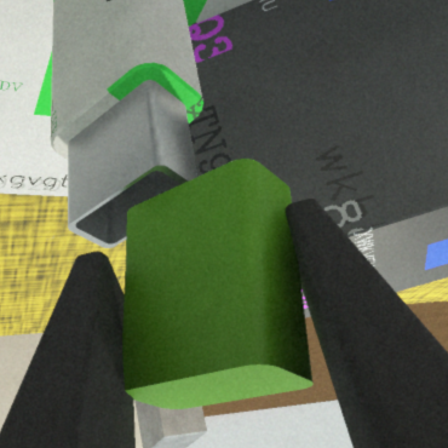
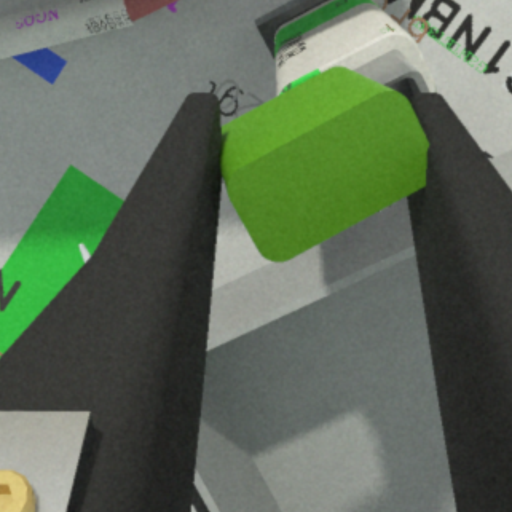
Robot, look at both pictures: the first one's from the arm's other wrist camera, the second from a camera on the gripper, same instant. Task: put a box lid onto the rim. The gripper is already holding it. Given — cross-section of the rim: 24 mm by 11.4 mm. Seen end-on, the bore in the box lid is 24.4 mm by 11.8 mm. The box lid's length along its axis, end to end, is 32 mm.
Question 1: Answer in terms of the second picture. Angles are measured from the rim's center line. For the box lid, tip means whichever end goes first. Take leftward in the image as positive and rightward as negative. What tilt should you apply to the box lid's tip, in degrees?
-8°
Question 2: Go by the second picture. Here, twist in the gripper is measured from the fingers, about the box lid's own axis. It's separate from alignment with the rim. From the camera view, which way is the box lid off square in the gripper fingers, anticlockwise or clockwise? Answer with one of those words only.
anticlockwise
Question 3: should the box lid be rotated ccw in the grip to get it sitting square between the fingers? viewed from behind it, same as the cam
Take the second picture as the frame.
no
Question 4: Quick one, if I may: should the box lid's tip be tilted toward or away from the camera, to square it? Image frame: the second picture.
Toward
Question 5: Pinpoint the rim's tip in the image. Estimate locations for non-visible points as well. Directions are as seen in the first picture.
(132,210)
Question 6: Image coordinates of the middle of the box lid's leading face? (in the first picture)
(205,201)
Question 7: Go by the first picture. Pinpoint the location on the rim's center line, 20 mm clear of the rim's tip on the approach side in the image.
(140,309)
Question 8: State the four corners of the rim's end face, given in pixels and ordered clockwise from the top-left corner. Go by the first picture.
(64,227), (160,162), (204,191), (108,250)
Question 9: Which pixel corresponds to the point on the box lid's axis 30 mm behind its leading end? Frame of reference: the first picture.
(211,374)
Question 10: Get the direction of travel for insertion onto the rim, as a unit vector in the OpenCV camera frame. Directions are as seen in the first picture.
[-0.07, -0.80, 0.59]
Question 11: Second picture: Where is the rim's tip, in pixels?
(370,126)
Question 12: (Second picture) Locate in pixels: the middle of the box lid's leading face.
(295,133)
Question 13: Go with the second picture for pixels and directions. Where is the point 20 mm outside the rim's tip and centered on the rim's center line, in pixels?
(386,161)
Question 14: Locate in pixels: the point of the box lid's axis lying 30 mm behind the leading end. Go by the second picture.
(330,173)
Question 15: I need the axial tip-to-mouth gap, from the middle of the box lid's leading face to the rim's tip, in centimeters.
0.23 cm
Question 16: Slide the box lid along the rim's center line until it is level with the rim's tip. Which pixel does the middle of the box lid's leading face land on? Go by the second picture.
(295,129)
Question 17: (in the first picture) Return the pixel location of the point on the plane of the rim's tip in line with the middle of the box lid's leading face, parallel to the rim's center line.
(203,191)
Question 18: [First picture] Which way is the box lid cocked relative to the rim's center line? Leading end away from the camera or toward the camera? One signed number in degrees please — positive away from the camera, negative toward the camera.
-6
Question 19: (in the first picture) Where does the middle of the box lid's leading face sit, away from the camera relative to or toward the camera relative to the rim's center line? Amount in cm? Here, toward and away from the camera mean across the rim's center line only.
Toward, 0.25 cm
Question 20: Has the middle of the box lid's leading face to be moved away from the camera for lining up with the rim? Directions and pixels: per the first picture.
Yes
